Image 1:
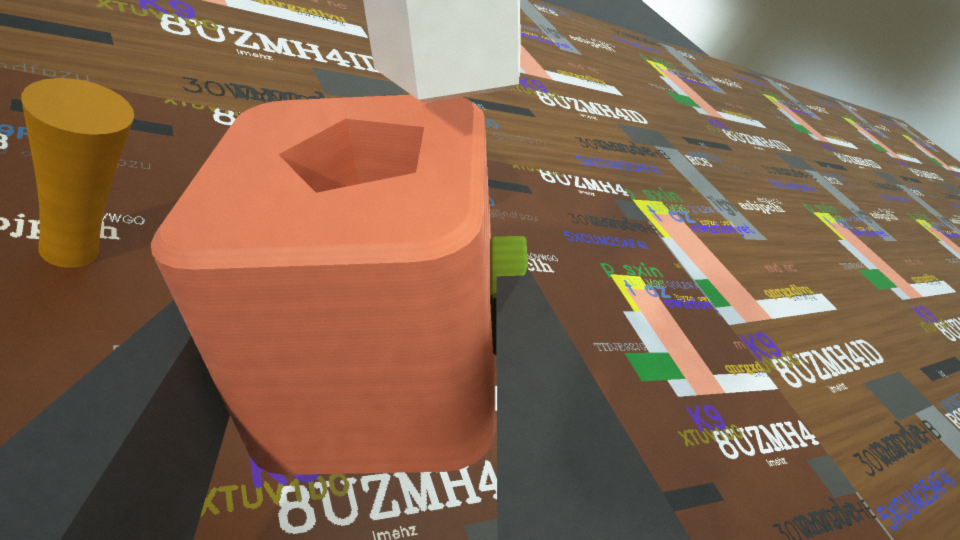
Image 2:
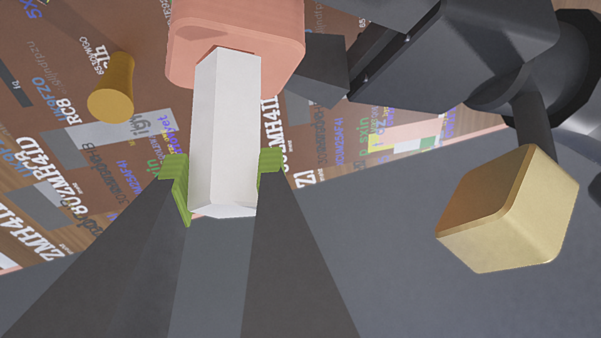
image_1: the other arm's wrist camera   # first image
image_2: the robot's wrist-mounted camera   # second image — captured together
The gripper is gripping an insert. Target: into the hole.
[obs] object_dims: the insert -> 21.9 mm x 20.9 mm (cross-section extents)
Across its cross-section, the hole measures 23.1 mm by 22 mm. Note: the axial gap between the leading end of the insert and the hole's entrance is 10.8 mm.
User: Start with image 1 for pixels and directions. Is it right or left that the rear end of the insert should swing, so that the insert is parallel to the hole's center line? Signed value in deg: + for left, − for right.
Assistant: 0
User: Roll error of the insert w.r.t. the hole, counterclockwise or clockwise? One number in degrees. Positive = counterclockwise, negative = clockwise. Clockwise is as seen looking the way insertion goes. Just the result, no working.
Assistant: -3
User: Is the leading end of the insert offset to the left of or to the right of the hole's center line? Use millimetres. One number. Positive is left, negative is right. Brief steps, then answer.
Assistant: Tip at (454,73), hole at (356,151)
Gap along the axis ≈ 10.8 mm
Pushed straight in, it lands at (460,141)
Its miss has a component of 104.1 px right
Scale that way ≈ 6.54 px/mm
Offset = 104.1 / 6.54 = 15.9 mm
=> -15.9
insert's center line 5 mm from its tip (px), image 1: (451,37)
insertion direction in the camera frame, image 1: [0.05, 0.77, 0.63]
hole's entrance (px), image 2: (228,63)
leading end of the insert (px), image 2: (231,65)
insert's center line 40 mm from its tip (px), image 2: (227,183)
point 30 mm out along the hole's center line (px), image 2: (225,138)
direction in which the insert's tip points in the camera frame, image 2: [-0.02, -0.95, 0.31]
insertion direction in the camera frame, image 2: [-0.02, -0.95, 0.31]
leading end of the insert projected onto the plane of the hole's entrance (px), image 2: (232,37)
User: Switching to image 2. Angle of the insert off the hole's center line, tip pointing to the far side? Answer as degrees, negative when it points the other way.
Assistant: 0
